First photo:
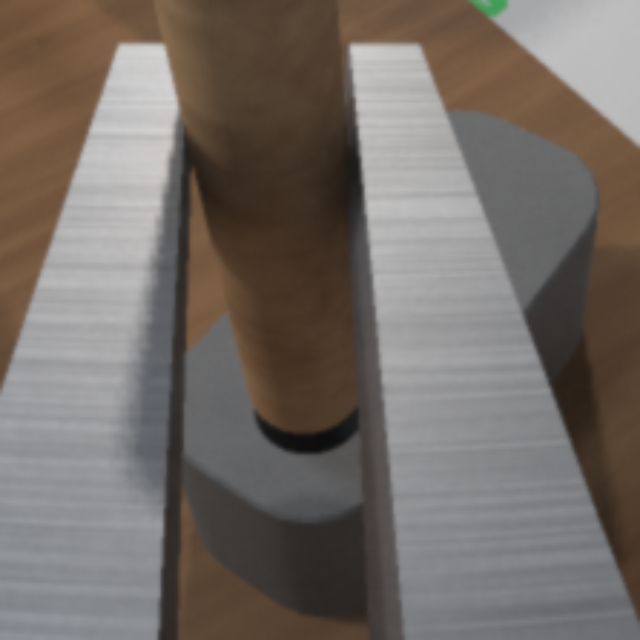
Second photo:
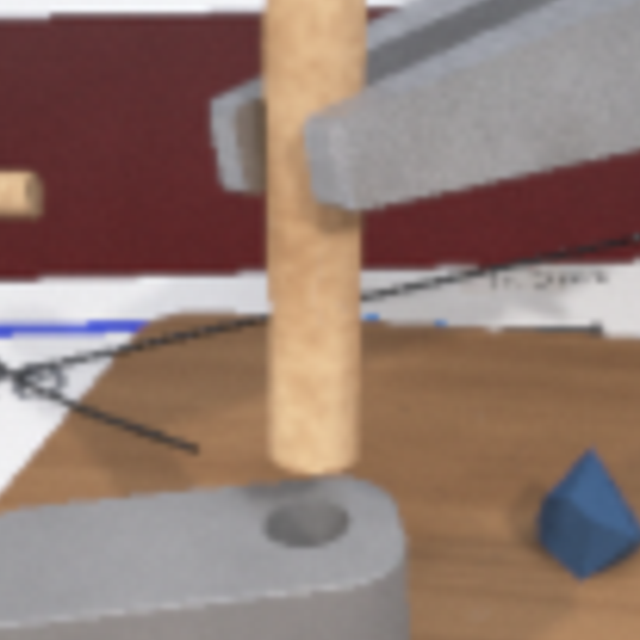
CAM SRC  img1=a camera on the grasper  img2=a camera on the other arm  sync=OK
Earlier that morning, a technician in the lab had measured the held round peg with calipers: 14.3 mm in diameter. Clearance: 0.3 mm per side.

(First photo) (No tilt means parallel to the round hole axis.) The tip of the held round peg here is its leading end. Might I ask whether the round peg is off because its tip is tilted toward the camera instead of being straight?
No
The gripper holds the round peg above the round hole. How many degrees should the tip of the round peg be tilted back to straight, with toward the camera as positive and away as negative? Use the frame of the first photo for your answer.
+7°
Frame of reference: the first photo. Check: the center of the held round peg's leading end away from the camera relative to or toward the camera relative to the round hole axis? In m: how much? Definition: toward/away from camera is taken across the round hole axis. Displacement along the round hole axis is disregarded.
0.0034 m toward
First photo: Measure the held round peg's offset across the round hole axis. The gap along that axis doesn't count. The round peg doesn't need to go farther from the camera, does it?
Yes, it does.
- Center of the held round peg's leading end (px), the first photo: (305, 380)
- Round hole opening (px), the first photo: (310, 406)
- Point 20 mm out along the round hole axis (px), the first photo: (298, 324)
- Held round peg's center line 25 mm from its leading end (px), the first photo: (290, 285)
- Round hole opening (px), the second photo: (306, 523)
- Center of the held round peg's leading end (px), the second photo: (314, 453)
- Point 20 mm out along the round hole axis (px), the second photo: (296, 421)
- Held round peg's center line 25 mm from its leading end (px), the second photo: (314, 311)
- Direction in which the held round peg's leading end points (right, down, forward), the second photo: [-0.07, 0.87, 0.49]
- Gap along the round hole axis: 0.0122 m
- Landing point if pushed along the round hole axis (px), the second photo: (320, 515)
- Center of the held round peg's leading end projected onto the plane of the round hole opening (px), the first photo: (312, 428)
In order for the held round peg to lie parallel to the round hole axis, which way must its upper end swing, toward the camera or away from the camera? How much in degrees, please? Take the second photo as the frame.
5° toward
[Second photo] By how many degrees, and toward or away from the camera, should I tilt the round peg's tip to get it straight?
5 degrees, away from the camera.
